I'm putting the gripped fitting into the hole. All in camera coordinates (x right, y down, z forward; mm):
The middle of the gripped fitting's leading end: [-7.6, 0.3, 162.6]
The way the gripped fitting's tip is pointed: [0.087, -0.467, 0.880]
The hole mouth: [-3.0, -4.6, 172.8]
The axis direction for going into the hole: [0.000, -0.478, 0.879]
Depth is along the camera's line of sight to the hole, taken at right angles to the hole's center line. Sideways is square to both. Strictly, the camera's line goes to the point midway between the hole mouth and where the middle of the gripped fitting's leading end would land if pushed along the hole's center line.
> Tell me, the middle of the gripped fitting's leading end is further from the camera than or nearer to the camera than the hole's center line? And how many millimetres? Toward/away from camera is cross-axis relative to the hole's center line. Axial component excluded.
0 mm
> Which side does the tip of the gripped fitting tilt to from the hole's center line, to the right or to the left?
right
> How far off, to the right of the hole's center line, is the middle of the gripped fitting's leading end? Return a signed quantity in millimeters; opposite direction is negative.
-5
